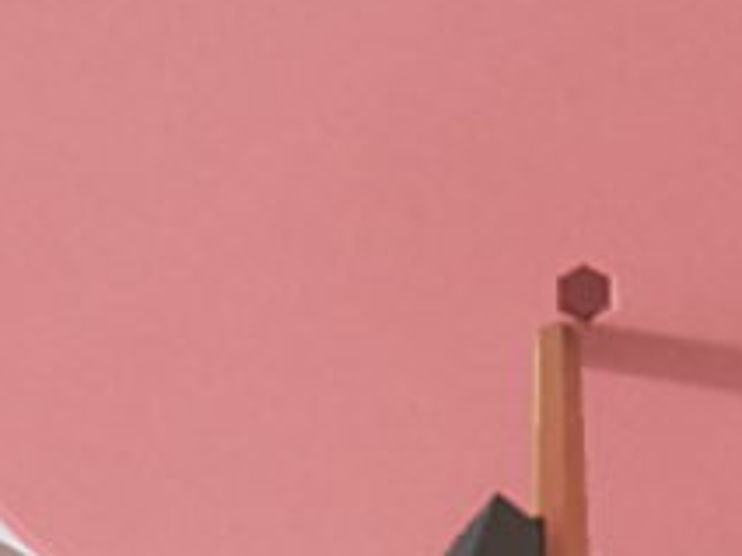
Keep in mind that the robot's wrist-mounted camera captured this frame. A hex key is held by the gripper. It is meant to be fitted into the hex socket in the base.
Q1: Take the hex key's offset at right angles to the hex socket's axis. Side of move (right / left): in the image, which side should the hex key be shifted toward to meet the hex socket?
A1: Right

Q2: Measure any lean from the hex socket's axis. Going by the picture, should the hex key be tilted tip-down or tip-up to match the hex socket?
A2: tip-down

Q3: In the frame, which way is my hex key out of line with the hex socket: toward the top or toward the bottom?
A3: bottom

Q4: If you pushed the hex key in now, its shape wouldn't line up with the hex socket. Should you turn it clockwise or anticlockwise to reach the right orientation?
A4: Turn it anticlockwise.

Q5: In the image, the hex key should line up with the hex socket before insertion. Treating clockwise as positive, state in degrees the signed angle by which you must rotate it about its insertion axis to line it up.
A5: -11°

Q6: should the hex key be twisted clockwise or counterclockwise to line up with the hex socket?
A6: counterclockwise
